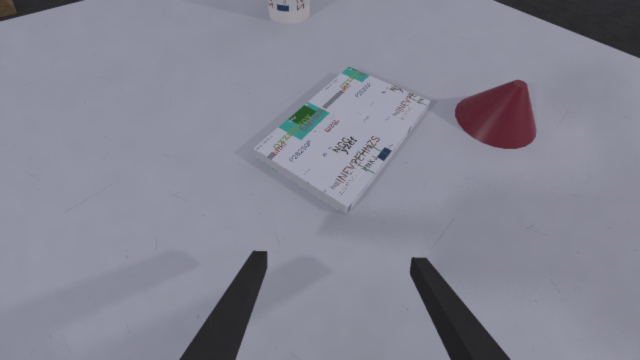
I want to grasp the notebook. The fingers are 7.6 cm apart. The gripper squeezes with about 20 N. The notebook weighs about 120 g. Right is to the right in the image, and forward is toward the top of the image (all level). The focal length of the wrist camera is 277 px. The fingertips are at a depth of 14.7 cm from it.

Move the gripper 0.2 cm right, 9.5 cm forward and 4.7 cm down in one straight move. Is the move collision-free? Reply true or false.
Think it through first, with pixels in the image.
Path of the gripper's tip: [338, 261] to [333, 171]
Height above the table: 3.2 cm to -1.4 cm
After 6.7 cm, a finger hits the table at [276, 197].
Answer: false

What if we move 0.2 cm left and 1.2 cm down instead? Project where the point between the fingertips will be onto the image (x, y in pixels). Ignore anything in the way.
[334, 268]

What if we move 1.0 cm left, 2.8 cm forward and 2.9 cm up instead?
[321, 188]

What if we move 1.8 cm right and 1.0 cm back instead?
[374, 281]

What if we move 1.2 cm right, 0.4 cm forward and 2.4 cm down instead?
[355, 268]

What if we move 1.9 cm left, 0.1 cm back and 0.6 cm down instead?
[304, 267]
